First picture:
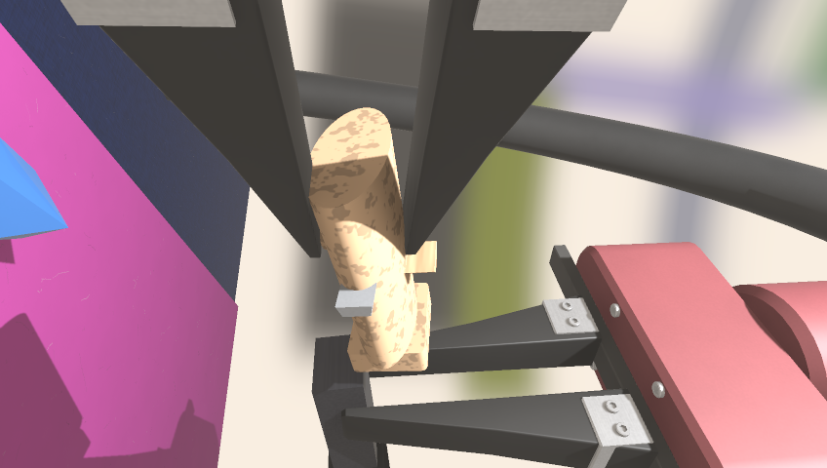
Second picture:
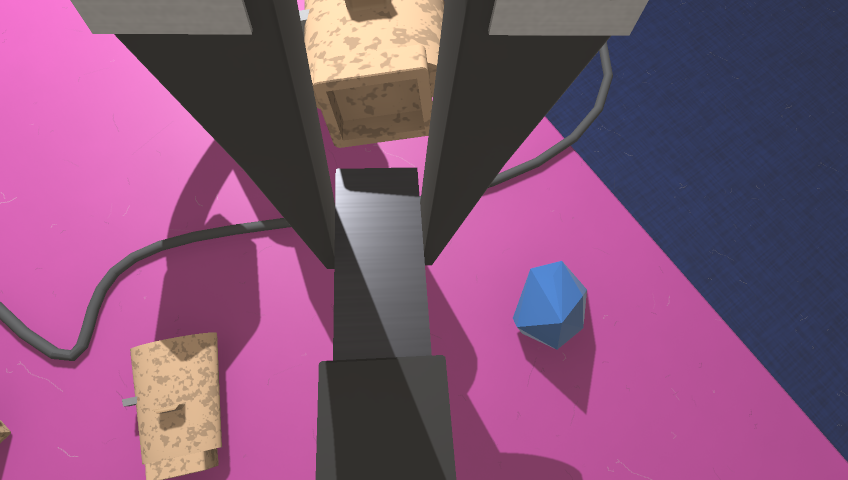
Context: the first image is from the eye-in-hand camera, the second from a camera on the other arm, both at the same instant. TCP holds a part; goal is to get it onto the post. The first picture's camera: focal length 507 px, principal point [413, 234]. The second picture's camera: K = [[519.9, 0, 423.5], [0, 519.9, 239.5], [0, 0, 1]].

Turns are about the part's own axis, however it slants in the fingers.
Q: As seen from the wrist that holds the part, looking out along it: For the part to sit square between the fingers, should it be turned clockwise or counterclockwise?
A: counterclockwise
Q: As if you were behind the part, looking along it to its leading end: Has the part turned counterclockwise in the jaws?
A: no
